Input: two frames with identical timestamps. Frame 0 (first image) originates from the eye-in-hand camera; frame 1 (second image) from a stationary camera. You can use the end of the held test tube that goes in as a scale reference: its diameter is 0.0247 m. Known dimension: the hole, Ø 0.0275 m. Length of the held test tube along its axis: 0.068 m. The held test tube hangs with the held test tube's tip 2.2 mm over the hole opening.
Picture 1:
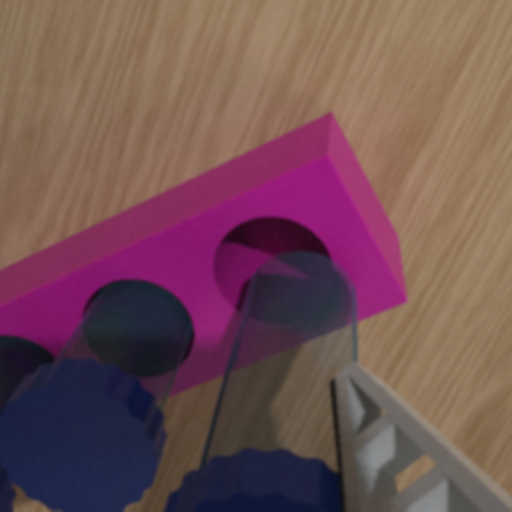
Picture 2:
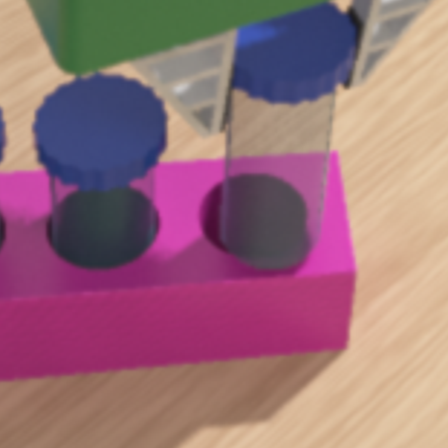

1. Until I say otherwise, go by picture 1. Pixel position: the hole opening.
(273, 271)
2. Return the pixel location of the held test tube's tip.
(301, 298)
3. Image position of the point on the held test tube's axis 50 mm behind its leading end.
(280, 477)
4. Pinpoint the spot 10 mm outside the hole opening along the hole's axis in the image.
(267, 295)
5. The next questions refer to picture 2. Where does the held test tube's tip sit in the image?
(270, 231)
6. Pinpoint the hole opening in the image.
(253, 214)
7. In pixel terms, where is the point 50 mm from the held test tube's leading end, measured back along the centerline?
(282, 89)
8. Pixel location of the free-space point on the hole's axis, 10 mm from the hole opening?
(254, 188)
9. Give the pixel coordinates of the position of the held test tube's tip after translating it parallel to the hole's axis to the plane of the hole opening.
(270, 237)
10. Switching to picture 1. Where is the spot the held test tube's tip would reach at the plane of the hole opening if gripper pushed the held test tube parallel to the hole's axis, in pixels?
(302, 292)
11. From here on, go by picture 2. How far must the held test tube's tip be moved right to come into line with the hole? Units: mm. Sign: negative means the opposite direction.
-4.5
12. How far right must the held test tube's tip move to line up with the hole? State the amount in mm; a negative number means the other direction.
-4.5
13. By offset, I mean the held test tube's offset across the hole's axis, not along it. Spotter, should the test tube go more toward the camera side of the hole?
No
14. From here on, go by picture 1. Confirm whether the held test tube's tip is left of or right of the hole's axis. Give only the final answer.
Right
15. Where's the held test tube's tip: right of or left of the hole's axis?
Right
